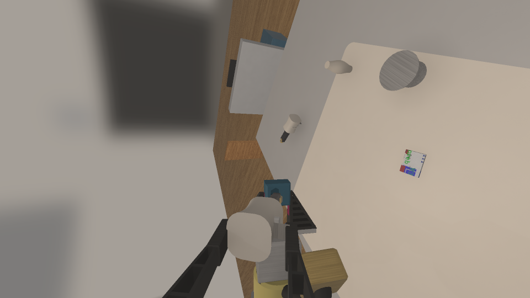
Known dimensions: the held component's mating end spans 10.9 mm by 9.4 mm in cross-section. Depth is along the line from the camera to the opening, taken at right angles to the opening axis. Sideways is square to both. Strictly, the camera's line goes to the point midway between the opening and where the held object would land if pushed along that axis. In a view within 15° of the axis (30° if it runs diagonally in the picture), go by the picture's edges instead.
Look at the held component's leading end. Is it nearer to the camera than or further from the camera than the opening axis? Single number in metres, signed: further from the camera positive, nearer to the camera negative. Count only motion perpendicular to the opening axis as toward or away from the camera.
+0.004

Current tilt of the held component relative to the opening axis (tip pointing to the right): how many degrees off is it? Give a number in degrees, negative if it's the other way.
+18

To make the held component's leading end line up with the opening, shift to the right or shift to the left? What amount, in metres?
0.001 m left

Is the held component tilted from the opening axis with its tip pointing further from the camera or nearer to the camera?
Further

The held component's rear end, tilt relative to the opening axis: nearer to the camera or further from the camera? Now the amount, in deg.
18° nearer

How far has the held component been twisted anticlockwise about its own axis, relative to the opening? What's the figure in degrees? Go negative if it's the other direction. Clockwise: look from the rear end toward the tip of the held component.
0

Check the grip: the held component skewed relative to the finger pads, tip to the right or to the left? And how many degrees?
10° right
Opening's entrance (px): (275, 193)
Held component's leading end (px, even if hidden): (278, 198)
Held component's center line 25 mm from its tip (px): (273, 205)
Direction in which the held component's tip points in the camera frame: [0.26, -0.03, 0.96]
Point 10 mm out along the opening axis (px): (277, 196)

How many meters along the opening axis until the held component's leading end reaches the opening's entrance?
Hard to tell from this far: about 0.000 to 0.008 m. A closer look would settle it.
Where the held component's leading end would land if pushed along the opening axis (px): (277, 195)
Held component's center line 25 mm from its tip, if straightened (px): (283, 209)
